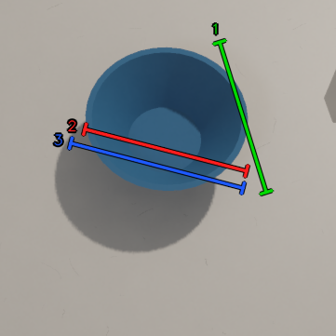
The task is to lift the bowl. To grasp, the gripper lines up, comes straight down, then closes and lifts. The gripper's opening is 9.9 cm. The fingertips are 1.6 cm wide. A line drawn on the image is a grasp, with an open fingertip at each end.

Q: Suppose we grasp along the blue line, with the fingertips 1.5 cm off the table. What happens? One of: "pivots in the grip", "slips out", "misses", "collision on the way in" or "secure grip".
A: secure grip
